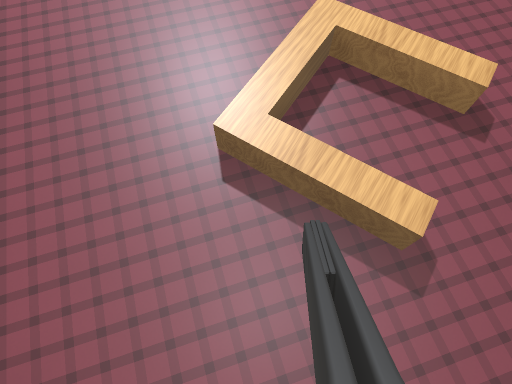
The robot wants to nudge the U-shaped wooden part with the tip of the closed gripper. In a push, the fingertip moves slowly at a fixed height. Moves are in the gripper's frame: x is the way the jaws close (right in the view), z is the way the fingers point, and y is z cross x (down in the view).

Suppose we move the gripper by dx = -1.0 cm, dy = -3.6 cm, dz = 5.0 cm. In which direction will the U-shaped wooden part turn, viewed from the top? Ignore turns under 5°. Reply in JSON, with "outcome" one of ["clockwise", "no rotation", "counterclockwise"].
{"outcome": "clockwise"}

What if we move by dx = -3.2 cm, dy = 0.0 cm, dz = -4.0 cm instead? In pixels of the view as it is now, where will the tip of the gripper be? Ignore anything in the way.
(224, 319)
